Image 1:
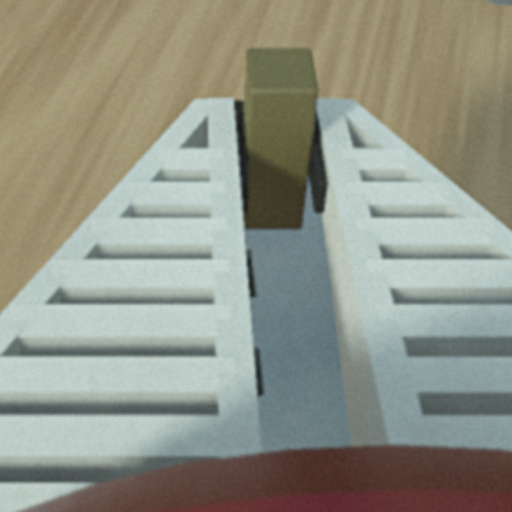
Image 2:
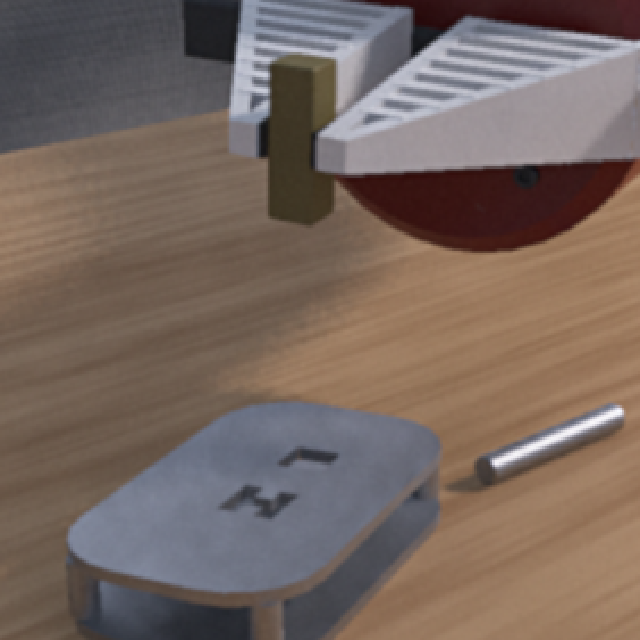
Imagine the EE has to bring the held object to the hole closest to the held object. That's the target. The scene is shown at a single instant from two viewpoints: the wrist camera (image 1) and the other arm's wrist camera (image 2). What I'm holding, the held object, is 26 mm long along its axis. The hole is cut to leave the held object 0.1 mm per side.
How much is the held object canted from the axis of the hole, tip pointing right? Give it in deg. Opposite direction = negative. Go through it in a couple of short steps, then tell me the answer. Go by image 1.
Tip at [270, 207]
20 mm back along its center line: [279, 101]
If it were straight, that would be at [290, 107]
The difference has a component of 12.8 px left
At about 8.06 px/mm, that's 12.8 / 8.06 = 1.6 mm
Its tail end leans asin(1.6 / 20) = 5° that way, so its tip points right
Answer: 5

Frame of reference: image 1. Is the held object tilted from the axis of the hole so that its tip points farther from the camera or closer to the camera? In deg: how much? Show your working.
If it were straight, the held object would be seen about 38° from end-on
It's seen about 40° from end-on
Its tail end leans 40 - 38 = 2° farther from the camera, so its tip points closer to the camera
Answer: 2° closer
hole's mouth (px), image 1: [237, 371]
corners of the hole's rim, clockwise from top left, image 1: [210, 347], [259, 347], [265, 396], [214, 396]
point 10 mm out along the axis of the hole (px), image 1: [244, 340]
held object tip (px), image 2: [301, 215]
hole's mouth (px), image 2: [308, 459]
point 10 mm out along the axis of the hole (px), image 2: [307, 405]
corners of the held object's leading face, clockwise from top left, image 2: [266, 218], [291, 203], [335, 212], [311, 227]
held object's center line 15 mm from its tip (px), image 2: [302, 125]
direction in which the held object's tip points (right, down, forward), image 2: [-0.02, 0.90, 0.44]
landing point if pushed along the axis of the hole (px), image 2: [306, 461]
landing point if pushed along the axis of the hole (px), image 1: [237, 366]
